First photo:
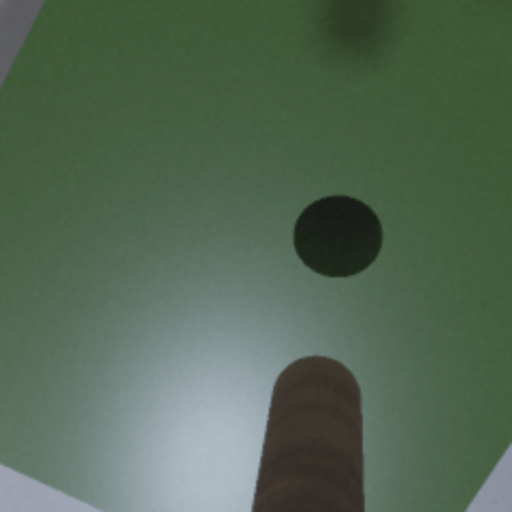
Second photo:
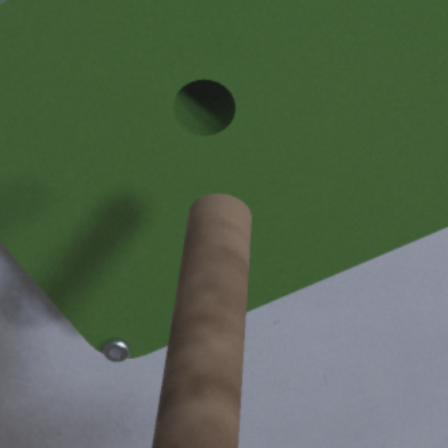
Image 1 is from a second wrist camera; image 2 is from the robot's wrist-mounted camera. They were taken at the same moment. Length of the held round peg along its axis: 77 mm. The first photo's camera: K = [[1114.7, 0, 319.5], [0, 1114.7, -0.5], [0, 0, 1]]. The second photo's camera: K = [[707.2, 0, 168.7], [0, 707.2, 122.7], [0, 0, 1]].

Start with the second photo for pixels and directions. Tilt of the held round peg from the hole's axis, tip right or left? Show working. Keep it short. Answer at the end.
Tip at [220, 210]
30 mm back along its center line: [201, 384]
If it were straight, that would be at [222, 354]
The difference has a component of 19.9 px left
At about 8.4 px/mm, that's 19.9 / 8.4 = 2.4 mm
Its tail end leans asin(2.4 / 30) = 5° that way, so its tip points right
So: Right

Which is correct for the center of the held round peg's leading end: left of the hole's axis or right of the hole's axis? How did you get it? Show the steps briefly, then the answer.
Tip at [220, 210], hole at [204, 108]
Gap along the axis ≈ 35.4 mm
Pushed straight in, it lands at [219, 110]
Its miss has a component of 15.4 px right
Scale that way ≈ 5.03 px/mm
Offset = 15.4 / 5.03 = 3.1 mm
So: Right

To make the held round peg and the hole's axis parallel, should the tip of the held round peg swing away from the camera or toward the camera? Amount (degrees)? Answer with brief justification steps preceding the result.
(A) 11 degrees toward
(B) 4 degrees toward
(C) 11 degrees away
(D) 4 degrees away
Tip at [220, 210]
30 mm back along its center line: [201, 384]
If it were straight, that would be at [222, 354]
The difference has a component of 34.9 px away from the camera
At about 6.15 px/mm, that's 34.9 / 6.15 = 5.7 mm
Its tail end leans asin(5.7 / 30) = 11° that way, so its tip points toward the camera
So: C
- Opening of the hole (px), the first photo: [338, 236]
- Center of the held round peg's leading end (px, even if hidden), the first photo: [316, 394]
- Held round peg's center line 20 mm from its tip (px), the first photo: [310, 483]
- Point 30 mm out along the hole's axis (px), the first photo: [342, 357]
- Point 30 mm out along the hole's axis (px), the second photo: [201, 188]
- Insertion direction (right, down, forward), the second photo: [0.06, -0.45, 0.89]
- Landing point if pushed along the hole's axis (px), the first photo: [317, 244]

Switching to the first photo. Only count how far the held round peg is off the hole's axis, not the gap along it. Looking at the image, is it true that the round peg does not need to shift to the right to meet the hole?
No

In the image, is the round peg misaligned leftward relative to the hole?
Yes
